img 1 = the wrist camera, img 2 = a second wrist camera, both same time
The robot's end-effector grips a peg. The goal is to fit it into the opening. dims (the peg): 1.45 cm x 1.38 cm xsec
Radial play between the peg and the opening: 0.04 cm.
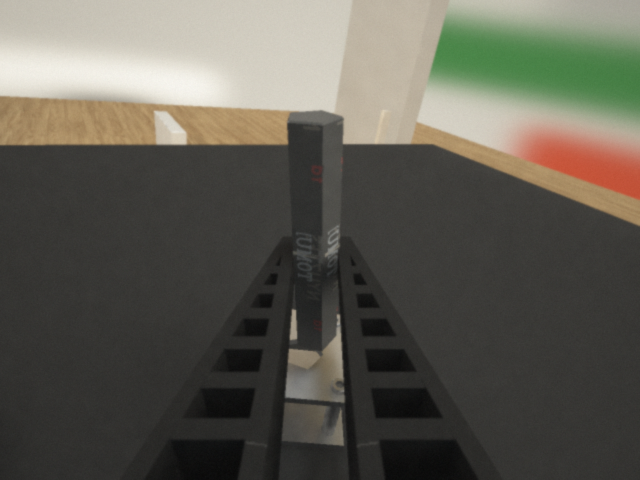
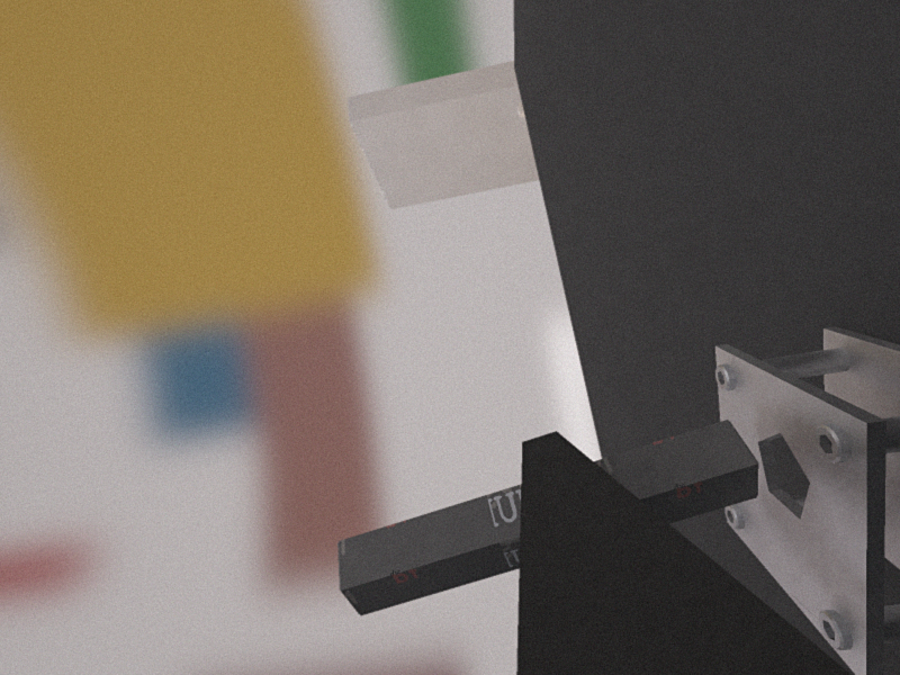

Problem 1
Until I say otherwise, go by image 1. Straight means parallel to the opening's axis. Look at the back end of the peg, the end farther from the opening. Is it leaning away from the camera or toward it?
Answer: Toward it

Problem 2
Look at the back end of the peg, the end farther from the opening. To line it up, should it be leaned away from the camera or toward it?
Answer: Away

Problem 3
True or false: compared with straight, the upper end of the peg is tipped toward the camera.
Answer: True

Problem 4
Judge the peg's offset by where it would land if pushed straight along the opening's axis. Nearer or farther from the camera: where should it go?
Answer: nearer

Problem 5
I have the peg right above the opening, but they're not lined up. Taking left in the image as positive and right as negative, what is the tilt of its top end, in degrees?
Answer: 8°

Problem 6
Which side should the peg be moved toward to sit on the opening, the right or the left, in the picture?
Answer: left

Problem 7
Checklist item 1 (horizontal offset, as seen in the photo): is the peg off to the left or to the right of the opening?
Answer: Right

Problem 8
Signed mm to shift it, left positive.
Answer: 3.9 mm
